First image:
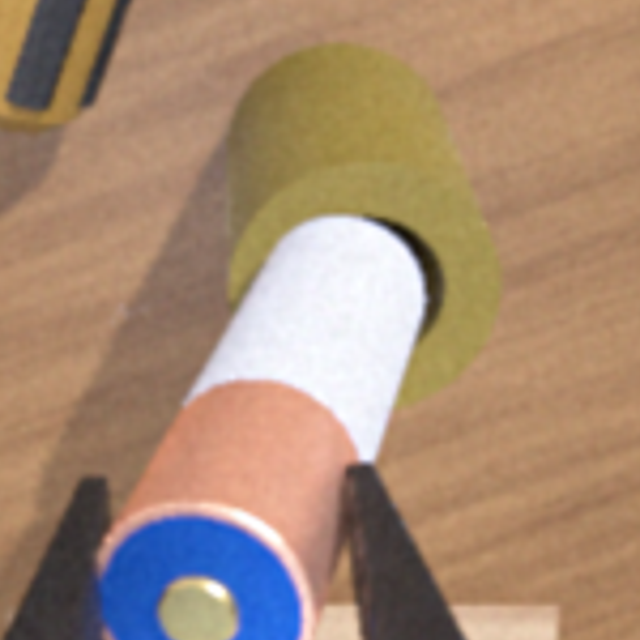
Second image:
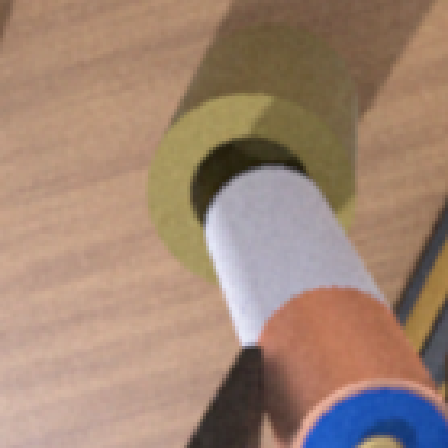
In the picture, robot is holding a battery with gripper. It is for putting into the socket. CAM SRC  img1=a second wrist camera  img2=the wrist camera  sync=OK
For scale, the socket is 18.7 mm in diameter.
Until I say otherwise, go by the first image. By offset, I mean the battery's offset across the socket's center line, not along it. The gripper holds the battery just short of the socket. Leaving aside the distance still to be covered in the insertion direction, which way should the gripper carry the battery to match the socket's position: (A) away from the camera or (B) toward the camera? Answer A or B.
A
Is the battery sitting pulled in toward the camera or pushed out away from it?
Pulled in toward the camera, 3.0 mm.
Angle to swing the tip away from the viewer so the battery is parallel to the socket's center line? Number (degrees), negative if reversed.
-3
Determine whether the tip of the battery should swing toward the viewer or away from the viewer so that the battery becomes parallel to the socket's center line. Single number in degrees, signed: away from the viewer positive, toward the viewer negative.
-3
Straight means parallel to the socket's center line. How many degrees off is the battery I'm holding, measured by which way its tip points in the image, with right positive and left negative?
13°
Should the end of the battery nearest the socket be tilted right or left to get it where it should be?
left
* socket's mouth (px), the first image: (365, 291)
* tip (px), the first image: (343, 292)
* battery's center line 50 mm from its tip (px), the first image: (243, 513)
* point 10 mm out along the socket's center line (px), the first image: (372, 327)
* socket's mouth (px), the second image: (251, 194)
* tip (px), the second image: (267, 225)
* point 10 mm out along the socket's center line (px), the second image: (245, 217)
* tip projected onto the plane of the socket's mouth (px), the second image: (270, 211)
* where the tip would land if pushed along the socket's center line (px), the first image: (339, 271)
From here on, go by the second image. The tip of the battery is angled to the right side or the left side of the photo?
It is angled to the left side.
